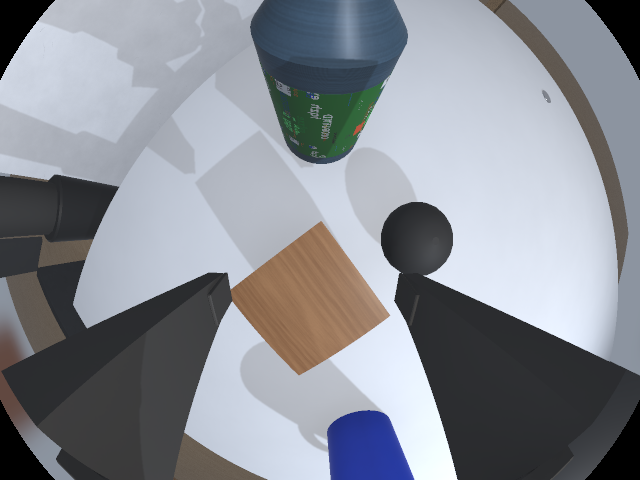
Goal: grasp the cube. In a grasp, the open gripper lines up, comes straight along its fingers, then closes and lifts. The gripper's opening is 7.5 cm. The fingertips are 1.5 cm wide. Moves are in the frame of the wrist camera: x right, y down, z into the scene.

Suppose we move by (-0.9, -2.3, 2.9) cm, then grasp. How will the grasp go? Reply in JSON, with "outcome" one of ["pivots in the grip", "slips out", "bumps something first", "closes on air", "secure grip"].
{"outcome": "slips out"}
